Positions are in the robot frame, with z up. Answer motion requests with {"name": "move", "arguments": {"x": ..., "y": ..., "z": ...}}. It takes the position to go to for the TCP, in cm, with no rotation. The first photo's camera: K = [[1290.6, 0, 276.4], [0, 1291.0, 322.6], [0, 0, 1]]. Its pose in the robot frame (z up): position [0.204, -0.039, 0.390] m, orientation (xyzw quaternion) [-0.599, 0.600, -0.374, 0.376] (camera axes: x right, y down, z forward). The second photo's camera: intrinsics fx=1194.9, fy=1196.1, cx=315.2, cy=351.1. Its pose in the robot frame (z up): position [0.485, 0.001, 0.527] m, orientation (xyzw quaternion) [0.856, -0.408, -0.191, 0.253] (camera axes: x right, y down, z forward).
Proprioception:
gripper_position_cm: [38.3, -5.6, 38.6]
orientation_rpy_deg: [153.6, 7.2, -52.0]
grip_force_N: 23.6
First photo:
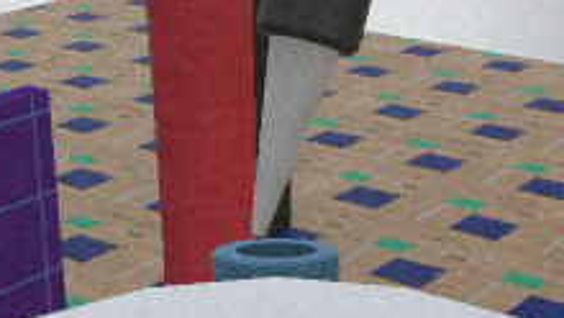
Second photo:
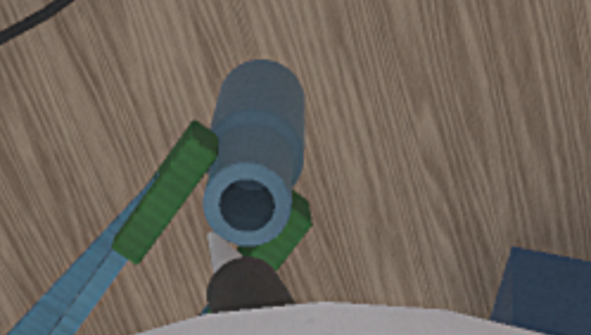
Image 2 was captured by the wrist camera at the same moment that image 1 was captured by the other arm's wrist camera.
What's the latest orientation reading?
[153.6, 7.2, -52.0]

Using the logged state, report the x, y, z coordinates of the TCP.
[38.3, -5.6, 38.6]

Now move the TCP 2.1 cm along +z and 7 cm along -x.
{"name": "move", "arguments": {"x": 31.3, "y": -5.6, "z": 40.7}}
